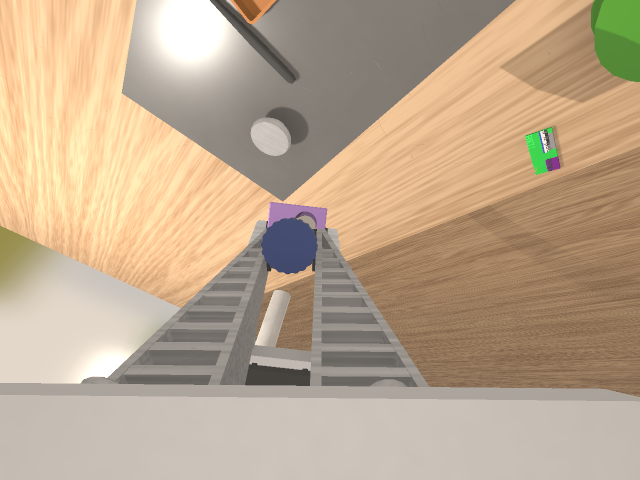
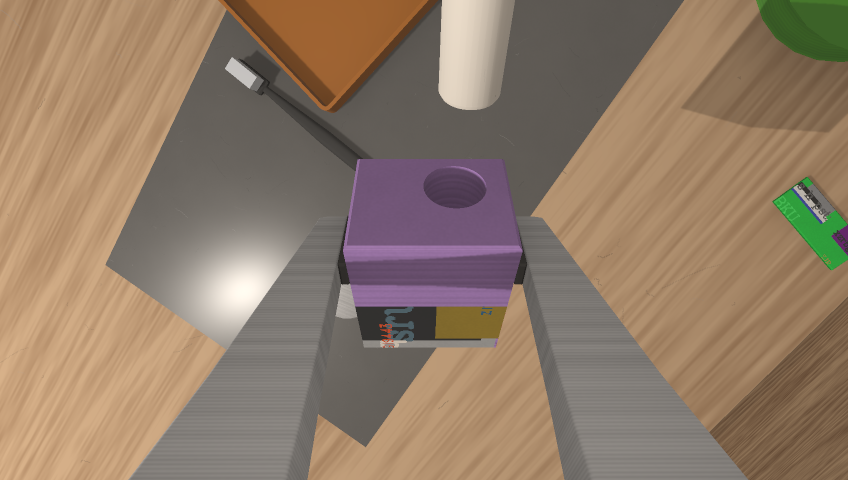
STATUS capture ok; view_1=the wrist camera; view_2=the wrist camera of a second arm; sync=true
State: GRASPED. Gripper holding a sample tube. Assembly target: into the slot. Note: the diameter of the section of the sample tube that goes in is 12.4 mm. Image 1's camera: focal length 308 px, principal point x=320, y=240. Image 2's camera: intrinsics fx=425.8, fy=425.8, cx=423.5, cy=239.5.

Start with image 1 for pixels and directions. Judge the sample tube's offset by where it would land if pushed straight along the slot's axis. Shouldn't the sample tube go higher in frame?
Yes
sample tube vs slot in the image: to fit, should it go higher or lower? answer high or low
high
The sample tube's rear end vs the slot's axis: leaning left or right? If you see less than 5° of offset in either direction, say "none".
none
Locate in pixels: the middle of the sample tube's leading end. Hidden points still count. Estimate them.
x=305, y=226
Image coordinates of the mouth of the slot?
x=305, y=223
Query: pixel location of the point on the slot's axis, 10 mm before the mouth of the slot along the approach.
x=304, y=223
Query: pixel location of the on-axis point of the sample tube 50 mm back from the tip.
x=300, y=232
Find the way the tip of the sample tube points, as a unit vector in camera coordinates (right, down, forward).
[0.00, -0.10, 0.99]
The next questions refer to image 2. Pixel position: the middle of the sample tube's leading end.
x=468, y=94
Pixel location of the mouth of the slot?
x=454, y=186
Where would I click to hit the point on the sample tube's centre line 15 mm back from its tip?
x=476, y=16
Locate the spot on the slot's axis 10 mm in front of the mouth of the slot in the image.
x=457, y=153
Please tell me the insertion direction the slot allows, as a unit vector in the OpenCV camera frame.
[0.00, 0.66, 0.75]
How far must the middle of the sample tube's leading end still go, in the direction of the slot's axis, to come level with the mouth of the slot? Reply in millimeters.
25 mm
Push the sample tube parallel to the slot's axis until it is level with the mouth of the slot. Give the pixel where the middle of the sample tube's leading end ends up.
x=460, y=187
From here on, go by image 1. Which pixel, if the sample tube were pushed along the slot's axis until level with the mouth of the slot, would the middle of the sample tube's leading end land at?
x=307, y=224
